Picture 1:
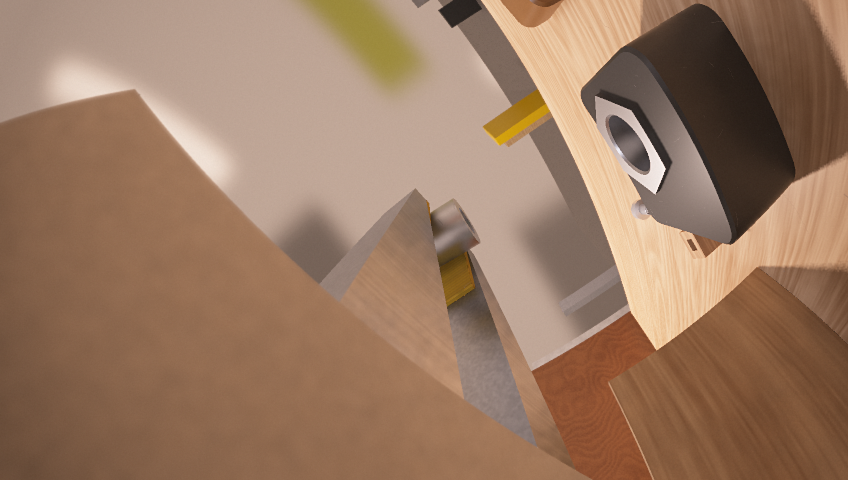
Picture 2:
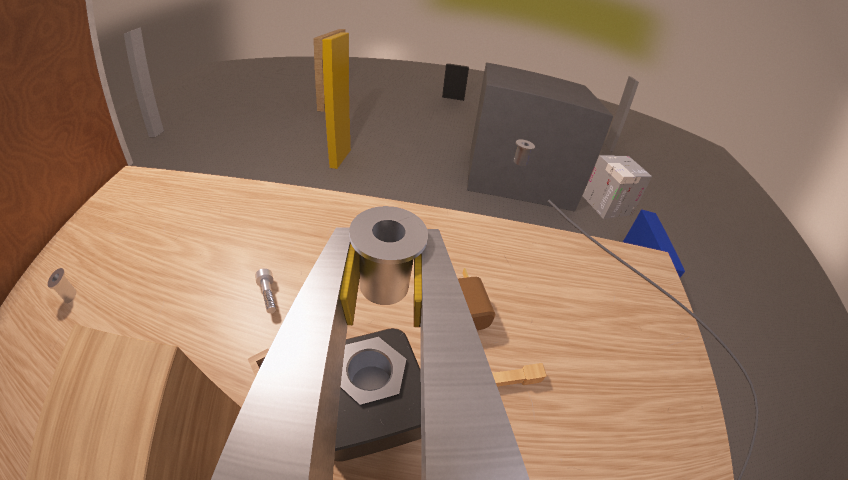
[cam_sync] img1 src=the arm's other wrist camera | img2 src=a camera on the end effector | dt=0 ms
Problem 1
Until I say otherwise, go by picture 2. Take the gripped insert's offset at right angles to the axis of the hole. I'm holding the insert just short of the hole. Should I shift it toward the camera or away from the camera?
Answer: I should shift it toward the camera.
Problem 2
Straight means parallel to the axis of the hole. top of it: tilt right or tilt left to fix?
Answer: left
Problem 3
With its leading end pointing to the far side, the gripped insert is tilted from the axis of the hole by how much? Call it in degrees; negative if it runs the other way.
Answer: 0
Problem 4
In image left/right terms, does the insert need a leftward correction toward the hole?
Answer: Yes
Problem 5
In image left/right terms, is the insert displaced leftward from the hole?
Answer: No
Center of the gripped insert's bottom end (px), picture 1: (467, 220)
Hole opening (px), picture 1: (627, 144)
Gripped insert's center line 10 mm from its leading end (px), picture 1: (444, 234)
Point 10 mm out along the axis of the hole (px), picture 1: (608, 159)
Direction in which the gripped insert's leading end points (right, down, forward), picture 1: [0.82, -0.51, -0.24]
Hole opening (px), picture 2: (369, 369)
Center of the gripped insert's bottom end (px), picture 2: (384, 284)
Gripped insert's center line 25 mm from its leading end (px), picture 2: (388, 240)
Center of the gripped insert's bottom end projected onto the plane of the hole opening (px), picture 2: (385, 358)
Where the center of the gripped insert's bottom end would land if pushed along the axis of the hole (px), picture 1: (608, 122)
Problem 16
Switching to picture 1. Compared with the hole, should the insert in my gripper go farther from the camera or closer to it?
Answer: It should go closer to the camera.
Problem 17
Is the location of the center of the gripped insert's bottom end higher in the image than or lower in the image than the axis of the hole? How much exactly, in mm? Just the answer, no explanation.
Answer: Higher, 10.9 mm
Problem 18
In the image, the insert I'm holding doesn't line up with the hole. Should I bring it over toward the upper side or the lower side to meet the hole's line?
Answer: lower
